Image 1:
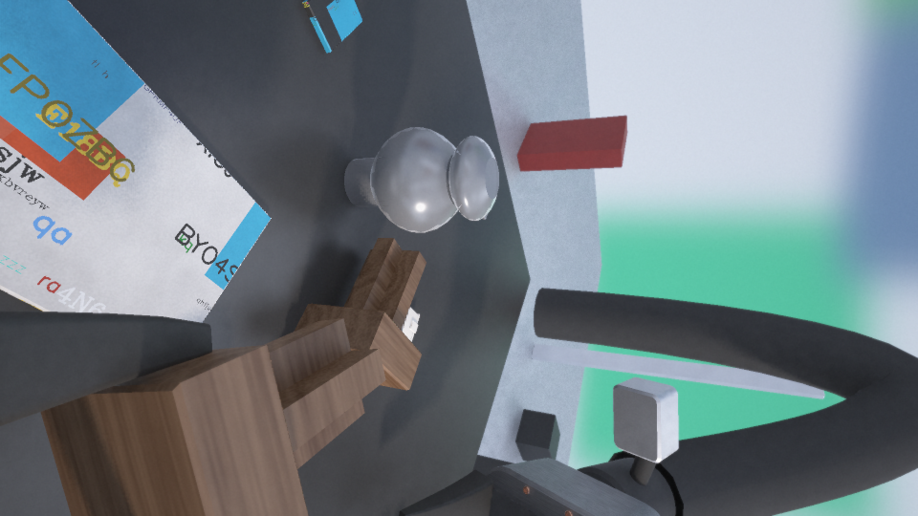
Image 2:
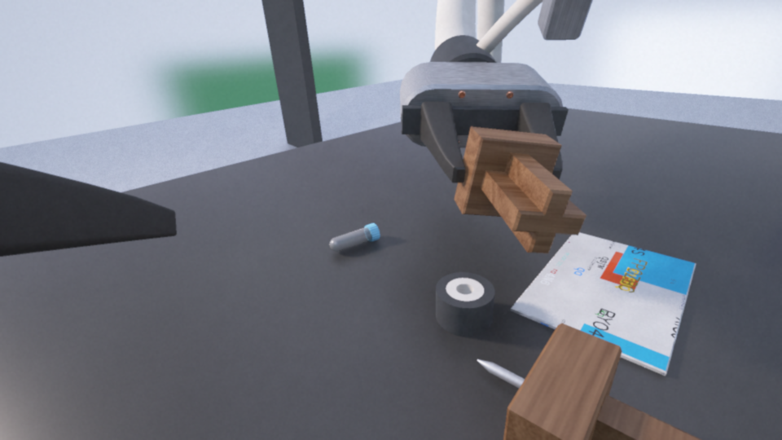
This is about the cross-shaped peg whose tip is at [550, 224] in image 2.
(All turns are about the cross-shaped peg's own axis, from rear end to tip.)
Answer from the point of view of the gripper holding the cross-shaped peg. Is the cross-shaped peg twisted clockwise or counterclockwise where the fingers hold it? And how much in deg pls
7° counterclockwise
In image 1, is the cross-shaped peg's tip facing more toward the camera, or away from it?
Away
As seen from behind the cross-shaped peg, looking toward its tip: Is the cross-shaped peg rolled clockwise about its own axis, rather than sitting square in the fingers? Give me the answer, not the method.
No
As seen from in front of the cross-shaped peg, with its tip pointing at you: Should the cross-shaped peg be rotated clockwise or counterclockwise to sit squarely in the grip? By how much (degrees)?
7° counterclockwise
